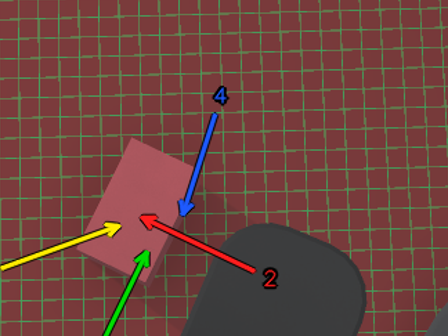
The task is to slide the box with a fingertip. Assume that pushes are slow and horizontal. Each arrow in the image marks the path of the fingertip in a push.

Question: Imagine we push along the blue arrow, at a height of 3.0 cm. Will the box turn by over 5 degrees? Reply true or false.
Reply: true
